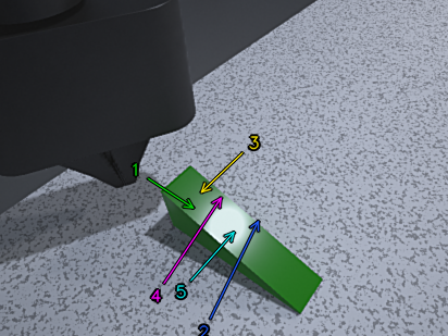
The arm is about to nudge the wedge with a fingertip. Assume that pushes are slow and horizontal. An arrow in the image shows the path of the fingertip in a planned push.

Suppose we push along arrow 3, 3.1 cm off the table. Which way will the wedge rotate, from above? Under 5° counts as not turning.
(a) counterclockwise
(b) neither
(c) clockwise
a
